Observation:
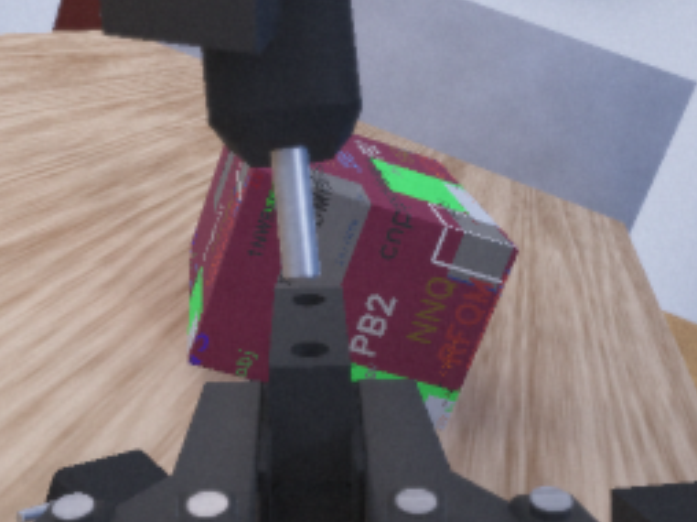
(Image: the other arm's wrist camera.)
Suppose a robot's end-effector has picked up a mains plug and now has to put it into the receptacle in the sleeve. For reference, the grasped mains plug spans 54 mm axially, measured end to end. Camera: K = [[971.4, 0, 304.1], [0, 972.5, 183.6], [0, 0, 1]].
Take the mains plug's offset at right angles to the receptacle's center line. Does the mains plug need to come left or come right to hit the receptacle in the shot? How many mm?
Right, 0.8 mm
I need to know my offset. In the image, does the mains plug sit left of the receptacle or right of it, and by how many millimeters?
Left of it, 0.8 mm
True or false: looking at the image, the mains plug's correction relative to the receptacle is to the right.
True
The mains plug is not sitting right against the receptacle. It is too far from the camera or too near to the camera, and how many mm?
Too near to the camera, by 15.0 mm.
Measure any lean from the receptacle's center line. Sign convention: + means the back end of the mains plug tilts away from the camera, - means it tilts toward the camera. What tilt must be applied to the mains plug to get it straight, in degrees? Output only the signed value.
-18
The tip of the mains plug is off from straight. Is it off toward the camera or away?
toward
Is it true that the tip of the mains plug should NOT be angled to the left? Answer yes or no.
no
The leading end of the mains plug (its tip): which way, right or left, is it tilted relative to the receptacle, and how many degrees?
Right, 5°
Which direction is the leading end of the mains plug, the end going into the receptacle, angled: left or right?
right
